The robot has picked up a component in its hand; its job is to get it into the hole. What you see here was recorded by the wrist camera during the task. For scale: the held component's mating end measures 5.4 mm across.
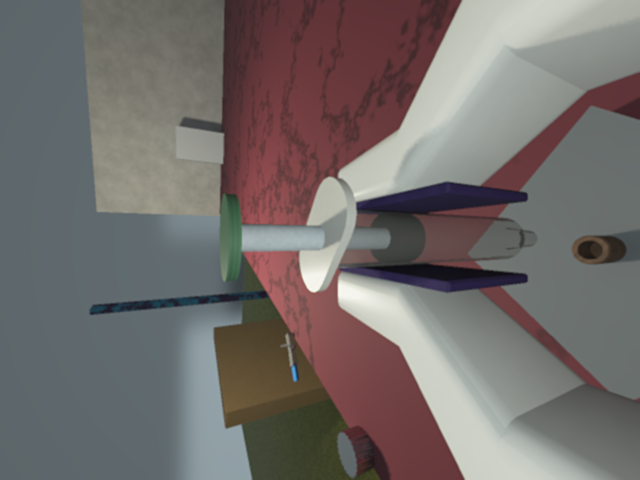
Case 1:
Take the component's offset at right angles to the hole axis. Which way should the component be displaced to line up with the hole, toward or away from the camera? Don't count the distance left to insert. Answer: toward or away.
toward
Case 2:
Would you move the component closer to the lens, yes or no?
Yes
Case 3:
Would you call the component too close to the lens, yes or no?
No
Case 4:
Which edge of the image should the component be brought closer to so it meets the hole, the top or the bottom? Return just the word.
bottom
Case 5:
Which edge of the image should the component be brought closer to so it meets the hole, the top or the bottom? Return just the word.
bottom
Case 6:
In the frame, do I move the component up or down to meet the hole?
down
